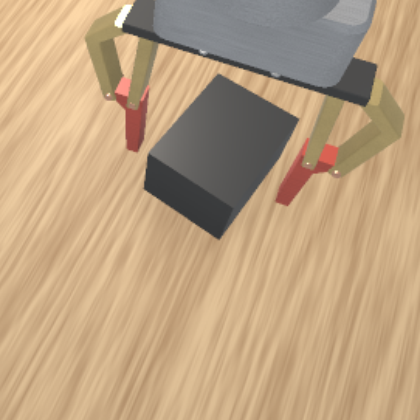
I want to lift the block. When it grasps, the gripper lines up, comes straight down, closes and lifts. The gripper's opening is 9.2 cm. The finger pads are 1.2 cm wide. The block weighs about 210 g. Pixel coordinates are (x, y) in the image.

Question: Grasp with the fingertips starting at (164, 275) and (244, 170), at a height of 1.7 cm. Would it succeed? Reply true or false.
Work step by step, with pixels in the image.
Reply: Way in: a finger hits the block at (246, 140).
Answer: false
